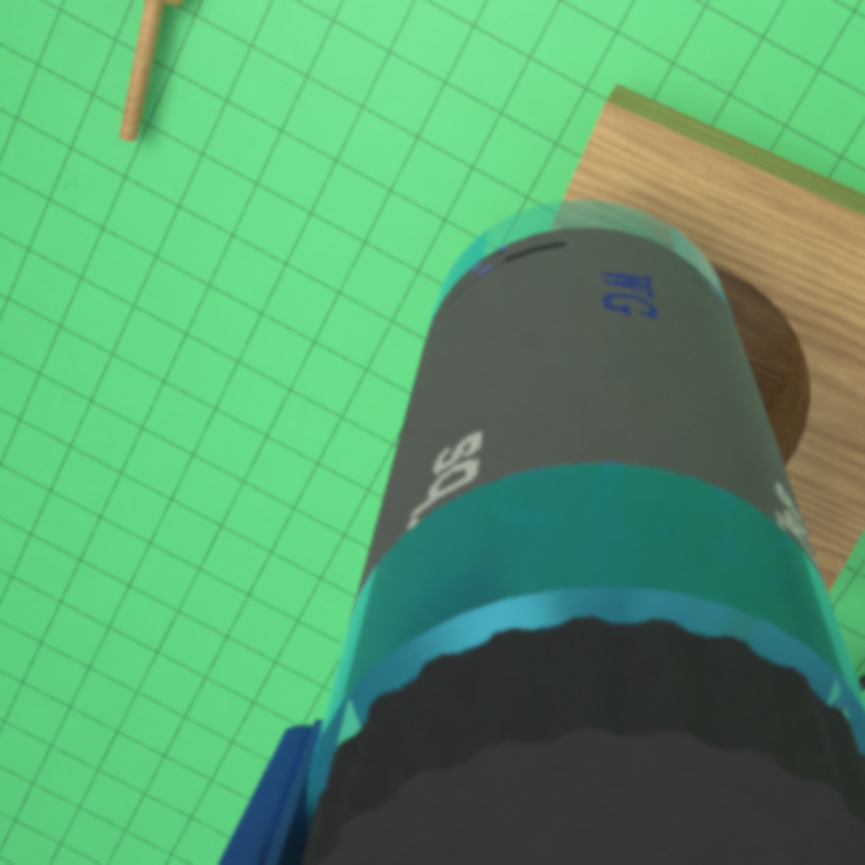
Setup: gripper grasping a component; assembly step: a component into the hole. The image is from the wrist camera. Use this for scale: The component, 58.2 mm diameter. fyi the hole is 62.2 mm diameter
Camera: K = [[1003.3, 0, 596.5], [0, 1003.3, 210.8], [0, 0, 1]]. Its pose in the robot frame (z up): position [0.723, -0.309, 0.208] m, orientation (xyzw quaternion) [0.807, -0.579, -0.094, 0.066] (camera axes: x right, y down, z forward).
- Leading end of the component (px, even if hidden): [581, 335]
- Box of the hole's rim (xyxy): [529, 258, 810, 521]
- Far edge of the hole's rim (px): [651, 520]
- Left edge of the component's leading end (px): [443, 325]
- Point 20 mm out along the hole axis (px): [667, 433]
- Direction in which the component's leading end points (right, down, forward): [-0.03, -0.36, 0.93]
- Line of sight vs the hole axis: 23°
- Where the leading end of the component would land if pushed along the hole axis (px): [590, 300]

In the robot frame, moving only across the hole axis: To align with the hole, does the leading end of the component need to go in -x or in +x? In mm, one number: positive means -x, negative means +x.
14.8

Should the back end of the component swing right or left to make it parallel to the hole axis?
Left

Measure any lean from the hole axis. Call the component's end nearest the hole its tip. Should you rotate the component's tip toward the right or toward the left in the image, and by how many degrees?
Toward the right, 7°

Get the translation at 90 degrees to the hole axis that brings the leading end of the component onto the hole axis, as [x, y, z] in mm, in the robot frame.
[-14.8, -23.0, 0.0]

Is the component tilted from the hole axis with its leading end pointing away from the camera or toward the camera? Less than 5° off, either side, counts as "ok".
Toward

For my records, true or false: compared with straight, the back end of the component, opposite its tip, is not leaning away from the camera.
False

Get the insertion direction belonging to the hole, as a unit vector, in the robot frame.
[0.00, 0.00, -1.00]

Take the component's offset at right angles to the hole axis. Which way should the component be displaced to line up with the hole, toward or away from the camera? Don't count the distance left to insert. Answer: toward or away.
away

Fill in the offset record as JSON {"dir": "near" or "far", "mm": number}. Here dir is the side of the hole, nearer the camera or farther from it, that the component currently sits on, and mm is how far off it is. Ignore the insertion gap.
{"dir": "near", "mm": 19.3}
